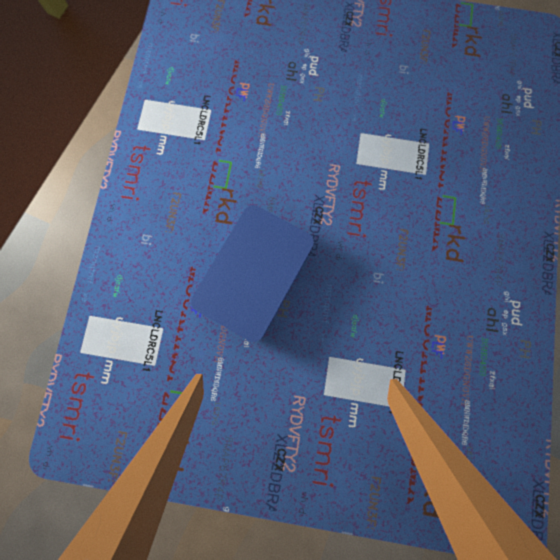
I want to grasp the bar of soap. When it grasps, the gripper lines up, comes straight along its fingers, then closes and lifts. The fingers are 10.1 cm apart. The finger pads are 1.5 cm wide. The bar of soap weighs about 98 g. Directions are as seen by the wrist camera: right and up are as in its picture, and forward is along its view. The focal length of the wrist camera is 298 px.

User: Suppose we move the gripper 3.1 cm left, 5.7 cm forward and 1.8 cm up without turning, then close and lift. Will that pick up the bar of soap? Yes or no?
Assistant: No

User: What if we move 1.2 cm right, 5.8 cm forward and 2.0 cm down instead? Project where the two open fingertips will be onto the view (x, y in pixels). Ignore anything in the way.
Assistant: (239, 383) and (376, 387)

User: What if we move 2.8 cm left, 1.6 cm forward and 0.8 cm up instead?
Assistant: (162, 360) and (331, 365)
